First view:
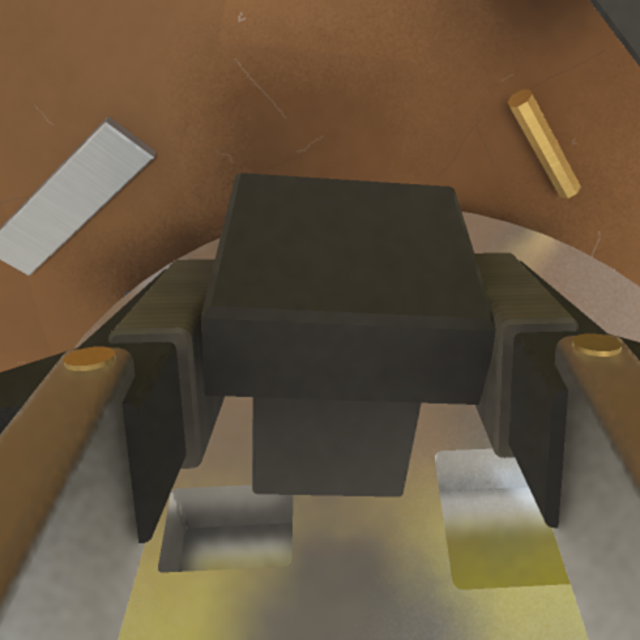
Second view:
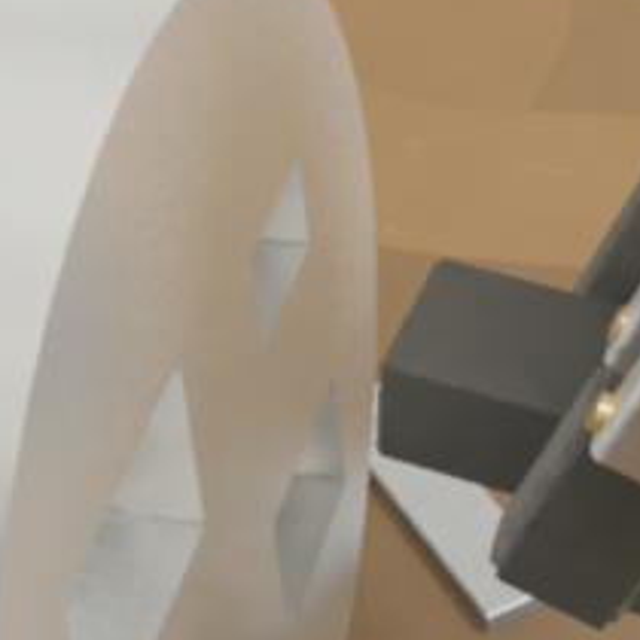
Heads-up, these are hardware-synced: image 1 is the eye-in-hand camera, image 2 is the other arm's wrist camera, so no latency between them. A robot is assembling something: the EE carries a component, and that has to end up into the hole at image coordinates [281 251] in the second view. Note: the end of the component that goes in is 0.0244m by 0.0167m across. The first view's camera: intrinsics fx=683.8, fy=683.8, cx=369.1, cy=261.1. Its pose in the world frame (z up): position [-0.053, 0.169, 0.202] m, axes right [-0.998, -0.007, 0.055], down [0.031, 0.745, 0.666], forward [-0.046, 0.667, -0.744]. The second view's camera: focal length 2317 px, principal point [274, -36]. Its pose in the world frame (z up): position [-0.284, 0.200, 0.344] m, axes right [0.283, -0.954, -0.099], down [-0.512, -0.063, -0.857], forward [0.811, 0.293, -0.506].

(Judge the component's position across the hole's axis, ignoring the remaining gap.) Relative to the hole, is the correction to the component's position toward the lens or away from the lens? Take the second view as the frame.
Away from the lens
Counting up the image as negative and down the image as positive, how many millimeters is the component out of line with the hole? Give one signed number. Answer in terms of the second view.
+12.2 mm
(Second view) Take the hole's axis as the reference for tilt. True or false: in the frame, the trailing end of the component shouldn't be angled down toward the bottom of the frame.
True
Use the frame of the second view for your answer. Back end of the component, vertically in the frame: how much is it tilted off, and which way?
9°, down
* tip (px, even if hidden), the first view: [328, 458]
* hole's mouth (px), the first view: [228, 525]
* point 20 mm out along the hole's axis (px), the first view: [214, 469]
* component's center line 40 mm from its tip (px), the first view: [346, 268]
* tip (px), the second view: [405, 353]
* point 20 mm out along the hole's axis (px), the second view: [413, 265]
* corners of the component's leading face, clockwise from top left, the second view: [434, 262], [428, 343], [375, 446], [379, 363]
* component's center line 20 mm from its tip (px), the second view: [546, 393]
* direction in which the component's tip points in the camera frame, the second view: [-0.93, -0.22, 0.31]
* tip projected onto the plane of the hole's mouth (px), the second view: [239, 334]
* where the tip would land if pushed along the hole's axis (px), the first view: [332, 525]
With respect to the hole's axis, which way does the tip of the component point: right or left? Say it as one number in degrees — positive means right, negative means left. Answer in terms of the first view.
-7
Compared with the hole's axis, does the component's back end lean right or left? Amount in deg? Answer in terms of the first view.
right, 7 degrees
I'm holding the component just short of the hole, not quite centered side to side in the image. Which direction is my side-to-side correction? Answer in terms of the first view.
Leftward.
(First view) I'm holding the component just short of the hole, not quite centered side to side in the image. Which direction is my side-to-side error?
Rightward.
